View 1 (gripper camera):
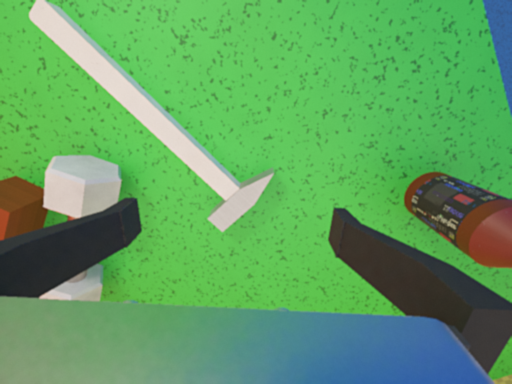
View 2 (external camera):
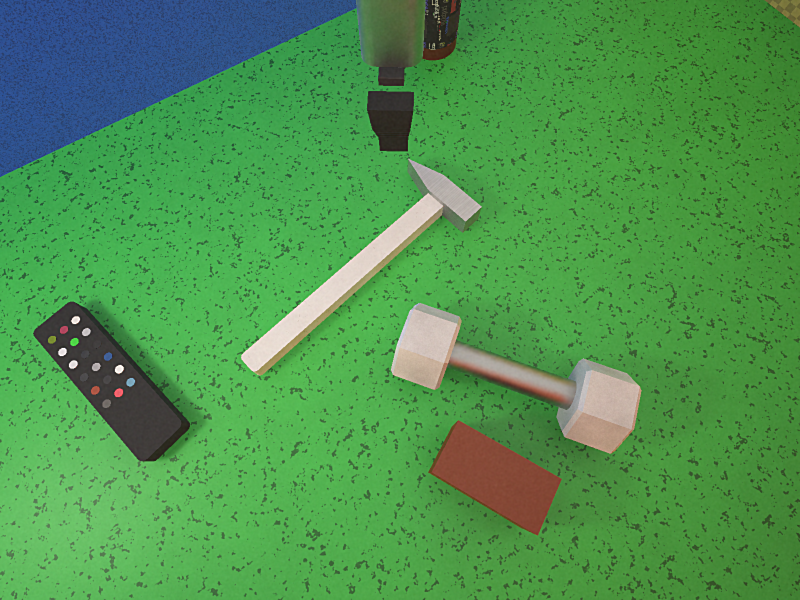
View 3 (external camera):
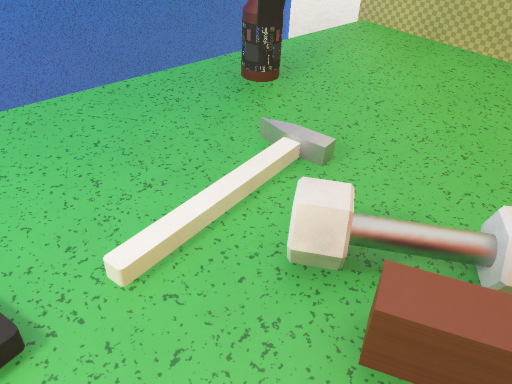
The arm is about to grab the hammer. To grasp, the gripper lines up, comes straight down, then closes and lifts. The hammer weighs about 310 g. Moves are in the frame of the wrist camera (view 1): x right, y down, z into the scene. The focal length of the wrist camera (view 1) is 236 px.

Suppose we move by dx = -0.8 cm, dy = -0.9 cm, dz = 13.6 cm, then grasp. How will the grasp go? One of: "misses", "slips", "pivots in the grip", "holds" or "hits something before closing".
holds

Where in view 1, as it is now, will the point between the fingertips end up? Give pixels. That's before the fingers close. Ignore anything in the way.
[238, 196]

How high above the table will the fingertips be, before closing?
1.1 cm

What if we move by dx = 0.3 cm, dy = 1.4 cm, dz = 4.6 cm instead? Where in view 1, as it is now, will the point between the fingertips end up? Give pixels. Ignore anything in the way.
[244, 231]

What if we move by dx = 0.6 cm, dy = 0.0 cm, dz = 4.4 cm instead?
[249, 212]

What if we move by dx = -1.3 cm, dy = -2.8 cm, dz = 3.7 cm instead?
[221, 171]

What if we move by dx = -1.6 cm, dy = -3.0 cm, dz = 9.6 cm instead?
[226, 175]
